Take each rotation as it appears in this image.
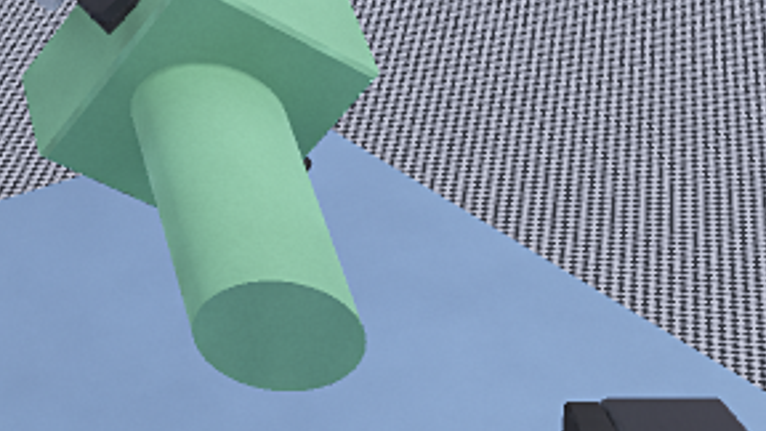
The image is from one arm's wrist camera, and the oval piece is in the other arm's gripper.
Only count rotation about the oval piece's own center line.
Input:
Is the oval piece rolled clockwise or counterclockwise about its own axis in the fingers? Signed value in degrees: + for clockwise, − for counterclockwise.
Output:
-16
